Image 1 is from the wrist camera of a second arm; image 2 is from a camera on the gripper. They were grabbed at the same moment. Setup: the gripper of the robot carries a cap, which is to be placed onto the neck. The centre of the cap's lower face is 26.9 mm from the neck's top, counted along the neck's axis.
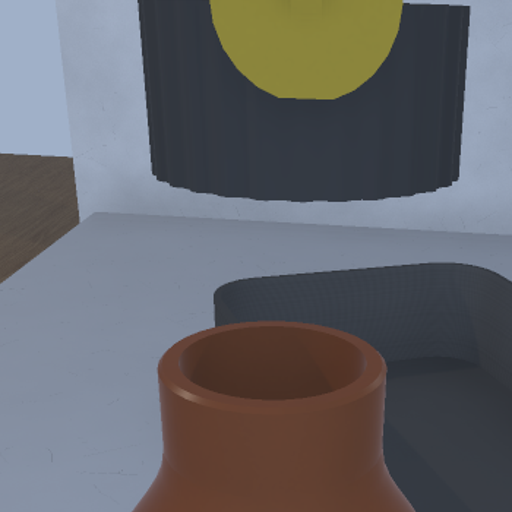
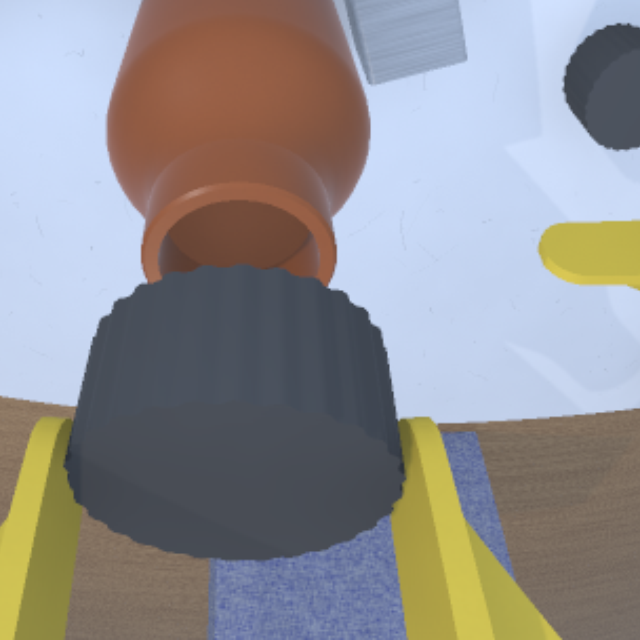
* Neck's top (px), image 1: (273, 359)
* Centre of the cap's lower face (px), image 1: (307, 170)
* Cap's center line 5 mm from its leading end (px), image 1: (307, 130)
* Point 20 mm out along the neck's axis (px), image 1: (272, 222)
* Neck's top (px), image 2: (239, 264)
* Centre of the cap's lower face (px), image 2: (238, 369)
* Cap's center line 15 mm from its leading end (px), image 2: (235, 462)
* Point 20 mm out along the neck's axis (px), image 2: (239, 354)
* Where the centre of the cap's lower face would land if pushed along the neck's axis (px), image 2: (238, 243)
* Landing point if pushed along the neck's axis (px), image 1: (305, 360)
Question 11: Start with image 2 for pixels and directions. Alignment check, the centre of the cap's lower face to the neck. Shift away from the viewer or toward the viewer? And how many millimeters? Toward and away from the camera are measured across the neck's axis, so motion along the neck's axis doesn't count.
Away, 4.6 mm
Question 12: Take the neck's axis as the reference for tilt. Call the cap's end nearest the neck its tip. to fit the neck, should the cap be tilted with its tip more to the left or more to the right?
left
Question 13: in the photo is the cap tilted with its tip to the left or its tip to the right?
right
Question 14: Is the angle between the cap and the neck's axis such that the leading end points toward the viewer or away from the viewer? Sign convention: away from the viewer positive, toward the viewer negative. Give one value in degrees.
-1.0
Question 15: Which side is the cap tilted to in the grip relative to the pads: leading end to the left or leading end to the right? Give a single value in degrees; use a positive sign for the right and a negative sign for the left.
1.8
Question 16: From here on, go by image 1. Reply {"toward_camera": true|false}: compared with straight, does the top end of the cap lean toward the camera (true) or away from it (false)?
{"toward_camera": false}
